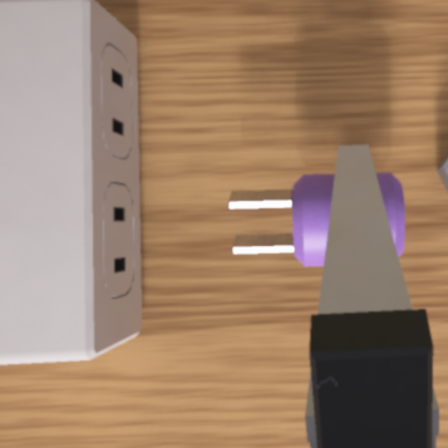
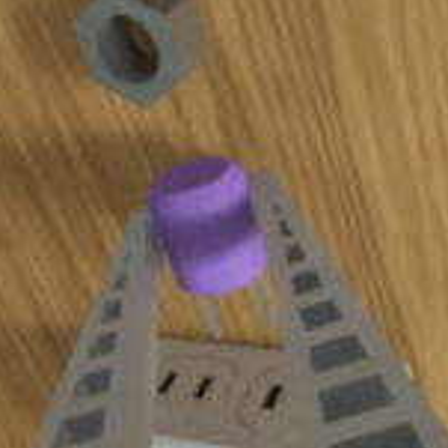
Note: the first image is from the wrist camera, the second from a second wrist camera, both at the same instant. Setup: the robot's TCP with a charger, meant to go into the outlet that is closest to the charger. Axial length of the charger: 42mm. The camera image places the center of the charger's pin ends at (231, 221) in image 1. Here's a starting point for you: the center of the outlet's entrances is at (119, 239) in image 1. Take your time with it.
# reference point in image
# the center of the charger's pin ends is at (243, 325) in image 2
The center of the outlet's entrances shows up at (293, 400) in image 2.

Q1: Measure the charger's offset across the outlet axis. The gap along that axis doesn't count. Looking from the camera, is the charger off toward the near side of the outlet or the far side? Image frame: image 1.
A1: Near side
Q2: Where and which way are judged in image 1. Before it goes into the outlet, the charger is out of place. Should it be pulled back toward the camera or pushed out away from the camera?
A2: Pushed out
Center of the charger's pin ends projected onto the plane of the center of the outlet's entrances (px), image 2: (277, 410)
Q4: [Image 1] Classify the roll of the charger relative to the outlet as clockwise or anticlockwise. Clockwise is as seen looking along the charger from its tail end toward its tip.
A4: Anticlockwise
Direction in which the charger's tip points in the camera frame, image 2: [0.29, 0.87, 0.39]
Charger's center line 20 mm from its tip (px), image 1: (312, 219)
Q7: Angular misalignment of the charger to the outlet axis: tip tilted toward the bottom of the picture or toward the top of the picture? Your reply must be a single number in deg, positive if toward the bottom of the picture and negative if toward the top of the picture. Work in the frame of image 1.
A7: -1
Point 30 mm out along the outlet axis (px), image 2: (259, 311)
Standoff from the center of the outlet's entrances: 28.9 mm
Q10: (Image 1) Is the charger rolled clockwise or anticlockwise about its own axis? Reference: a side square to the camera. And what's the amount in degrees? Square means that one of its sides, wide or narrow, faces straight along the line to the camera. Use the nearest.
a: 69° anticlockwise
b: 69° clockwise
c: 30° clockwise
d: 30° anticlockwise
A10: d
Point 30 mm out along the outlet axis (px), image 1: (239, 233)
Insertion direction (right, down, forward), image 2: [0.33, 0.85, 0.40]
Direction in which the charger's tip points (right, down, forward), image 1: [-1.00, 0.02, -0.06]
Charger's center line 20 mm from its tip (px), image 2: (219, 257)
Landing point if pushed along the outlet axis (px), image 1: (113, 227)
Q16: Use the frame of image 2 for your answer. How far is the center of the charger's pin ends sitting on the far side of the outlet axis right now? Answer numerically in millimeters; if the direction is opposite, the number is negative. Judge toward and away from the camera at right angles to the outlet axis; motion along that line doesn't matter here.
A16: -1.3
